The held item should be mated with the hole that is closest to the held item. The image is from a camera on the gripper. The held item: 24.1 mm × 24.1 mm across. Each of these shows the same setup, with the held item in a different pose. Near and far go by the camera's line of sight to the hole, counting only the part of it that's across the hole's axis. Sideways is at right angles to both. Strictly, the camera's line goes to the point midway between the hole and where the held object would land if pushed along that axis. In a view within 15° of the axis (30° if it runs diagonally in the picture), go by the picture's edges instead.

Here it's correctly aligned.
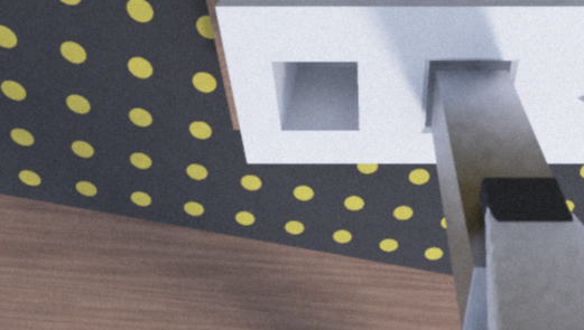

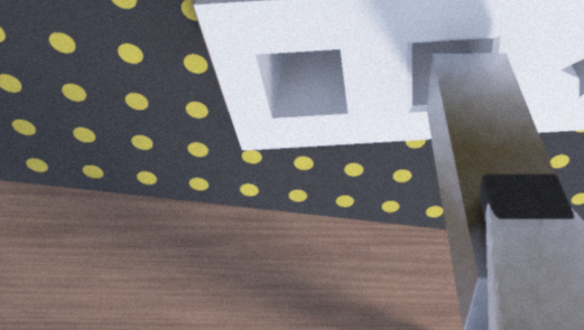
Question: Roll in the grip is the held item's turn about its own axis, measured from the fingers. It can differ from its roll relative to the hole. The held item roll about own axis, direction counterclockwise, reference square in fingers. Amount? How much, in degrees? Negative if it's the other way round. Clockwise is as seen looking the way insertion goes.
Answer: 0

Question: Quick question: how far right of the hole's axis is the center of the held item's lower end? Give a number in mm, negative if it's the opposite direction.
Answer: 4

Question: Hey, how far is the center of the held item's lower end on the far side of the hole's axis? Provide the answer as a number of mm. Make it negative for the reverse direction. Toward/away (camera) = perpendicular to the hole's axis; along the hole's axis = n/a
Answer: -2
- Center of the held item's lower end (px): x=464, y=82
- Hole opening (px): x=451, y=76
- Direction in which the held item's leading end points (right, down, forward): [-0.03, -0.68, 0.74]

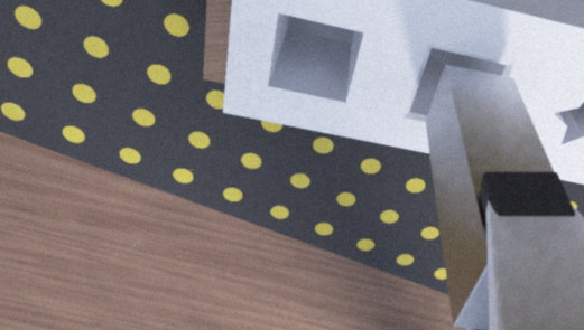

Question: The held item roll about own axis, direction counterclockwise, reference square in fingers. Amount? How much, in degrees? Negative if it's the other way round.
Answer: -13

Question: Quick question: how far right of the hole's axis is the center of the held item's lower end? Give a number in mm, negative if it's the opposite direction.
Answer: 3

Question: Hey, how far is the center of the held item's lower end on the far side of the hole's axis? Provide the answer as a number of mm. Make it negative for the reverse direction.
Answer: -1
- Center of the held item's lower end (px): x=467, y=100
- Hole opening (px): x=456, y=91
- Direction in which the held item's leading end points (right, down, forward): [0.00, -0.60, 0.80]

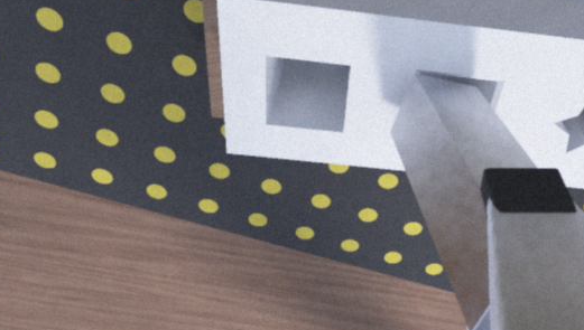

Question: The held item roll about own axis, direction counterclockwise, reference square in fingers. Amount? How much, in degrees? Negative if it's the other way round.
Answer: -20

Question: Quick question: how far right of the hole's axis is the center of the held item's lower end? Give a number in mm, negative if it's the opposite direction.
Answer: -6

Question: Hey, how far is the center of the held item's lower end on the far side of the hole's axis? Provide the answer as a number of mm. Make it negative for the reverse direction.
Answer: -6
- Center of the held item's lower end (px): x=432, y=109
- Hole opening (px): x=451, y=112
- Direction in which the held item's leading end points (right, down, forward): [-0.20, -0.55, 0.81]

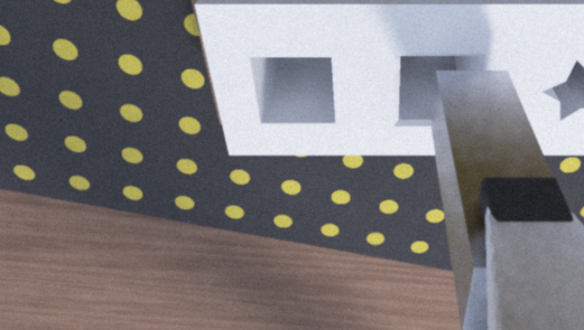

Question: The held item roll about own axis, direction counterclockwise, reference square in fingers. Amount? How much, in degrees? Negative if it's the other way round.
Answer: 0

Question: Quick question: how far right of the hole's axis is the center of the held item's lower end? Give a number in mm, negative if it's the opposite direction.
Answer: 10
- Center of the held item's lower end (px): x=467, y=100
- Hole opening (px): x=437, y=91
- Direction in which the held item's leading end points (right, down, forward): [0.00, -0.60, 0.80]

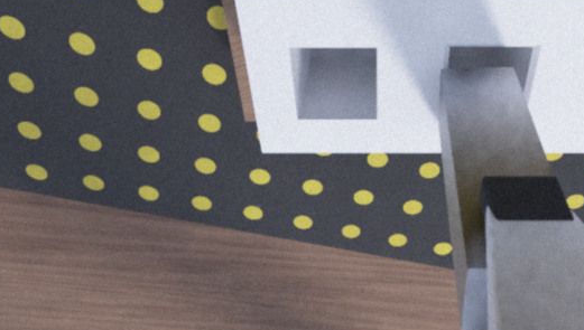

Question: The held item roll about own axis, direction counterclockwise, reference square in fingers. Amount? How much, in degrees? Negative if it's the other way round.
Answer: 3

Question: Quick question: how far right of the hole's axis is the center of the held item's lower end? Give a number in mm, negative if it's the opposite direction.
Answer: -5

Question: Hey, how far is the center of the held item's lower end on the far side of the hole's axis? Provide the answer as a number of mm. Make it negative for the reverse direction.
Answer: 2
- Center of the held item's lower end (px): x=474, y=97
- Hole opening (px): x=486, y=85
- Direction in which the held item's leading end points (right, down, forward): [0.03, -0.61, 0.79]

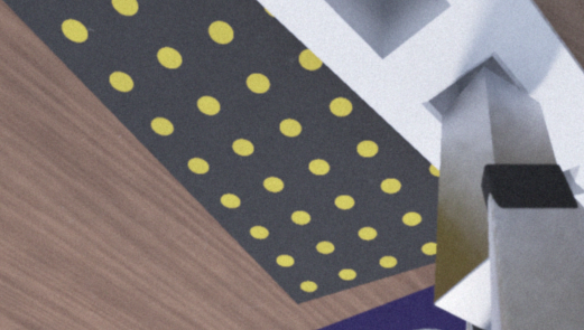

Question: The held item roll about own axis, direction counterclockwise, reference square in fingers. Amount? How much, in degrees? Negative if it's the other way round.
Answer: -31

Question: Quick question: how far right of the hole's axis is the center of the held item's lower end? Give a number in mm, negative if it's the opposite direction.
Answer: 2

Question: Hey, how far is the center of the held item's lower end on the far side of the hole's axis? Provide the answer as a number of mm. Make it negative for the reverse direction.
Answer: -1
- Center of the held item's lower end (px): x=489, y=108
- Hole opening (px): x=482, y=106
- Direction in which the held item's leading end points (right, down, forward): [0.13, -0.55, 0.82]
